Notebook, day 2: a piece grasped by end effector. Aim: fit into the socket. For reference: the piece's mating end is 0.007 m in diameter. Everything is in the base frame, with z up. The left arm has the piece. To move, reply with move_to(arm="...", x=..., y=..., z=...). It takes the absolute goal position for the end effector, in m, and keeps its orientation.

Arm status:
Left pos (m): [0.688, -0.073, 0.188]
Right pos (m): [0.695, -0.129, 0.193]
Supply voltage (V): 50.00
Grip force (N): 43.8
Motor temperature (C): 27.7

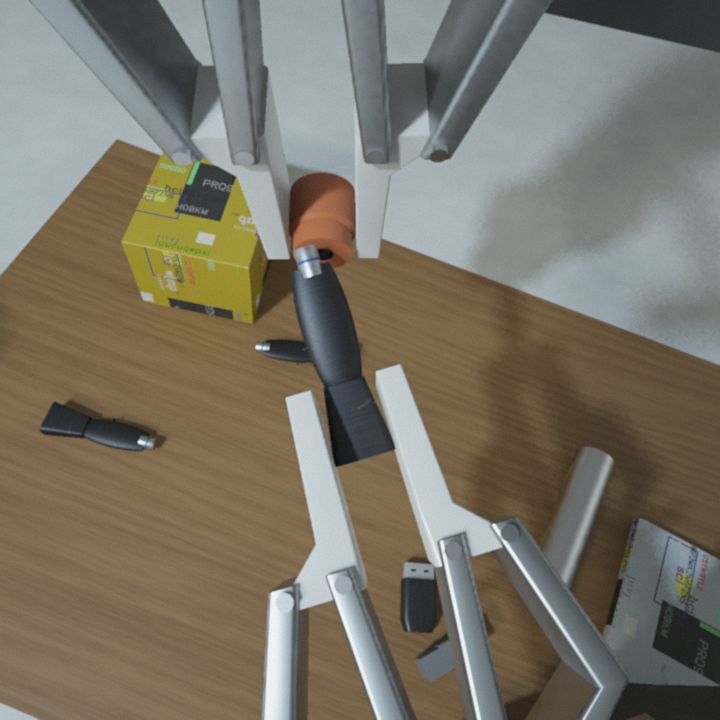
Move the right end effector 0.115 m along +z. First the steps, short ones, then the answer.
Now at [0.695, -0.129, 0.193]
Move by [0.000, 0.000, 0.115]
x: 0.695 + 0.000 = 0.695
y: -0.129 + 0.000 = -0.129
z: 0.193 + 0.115 = 0.308
So: move_to(arm="right", x=0.695, y=-0.129, z=0.308)
